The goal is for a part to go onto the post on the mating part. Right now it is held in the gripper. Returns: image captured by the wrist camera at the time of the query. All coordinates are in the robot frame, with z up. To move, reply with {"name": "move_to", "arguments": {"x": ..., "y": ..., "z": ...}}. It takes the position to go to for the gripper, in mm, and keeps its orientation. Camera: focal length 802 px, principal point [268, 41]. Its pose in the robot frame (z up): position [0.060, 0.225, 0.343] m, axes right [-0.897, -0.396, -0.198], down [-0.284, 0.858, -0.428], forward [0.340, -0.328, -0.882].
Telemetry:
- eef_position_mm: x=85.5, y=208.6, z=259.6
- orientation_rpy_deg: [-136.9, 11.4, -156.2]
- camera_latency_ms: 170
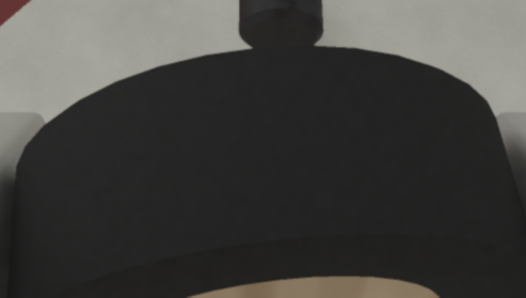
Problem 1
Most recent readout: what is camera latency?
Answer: 170 ms
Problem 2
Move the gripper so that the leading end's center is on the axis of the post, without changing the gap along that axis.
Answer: {"name": "move_to", "arguments": {"x": 83.5, "y": 207.7, "z": 259.3}}
